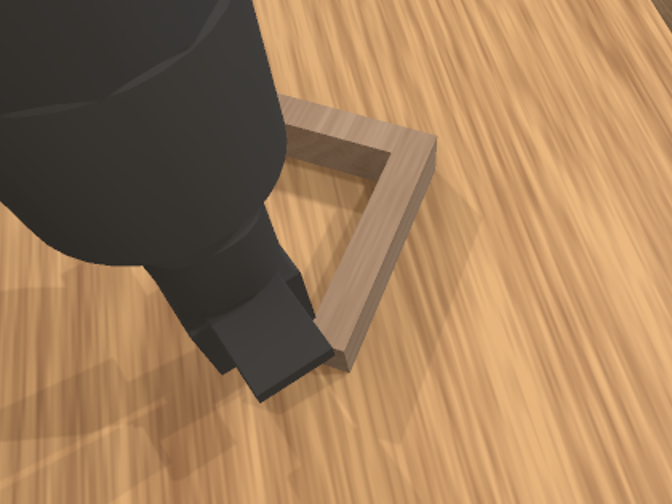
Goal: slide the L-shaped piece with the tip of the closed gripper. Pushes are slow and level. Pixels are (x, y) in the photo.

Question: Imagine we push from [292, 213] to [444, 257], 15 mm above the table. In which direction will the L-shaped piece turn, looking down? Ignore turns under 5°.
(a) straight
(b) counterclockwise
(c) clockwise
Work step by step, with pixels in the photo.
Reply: In the photo, it goes mostly right.
The center of mass is at [341, 188]. Projected to the push's height, it's at [340, 182].
The push's line passes below the center of mass.
Pushing right, below the center of mass, turns it counterclockwise.
Answer: b
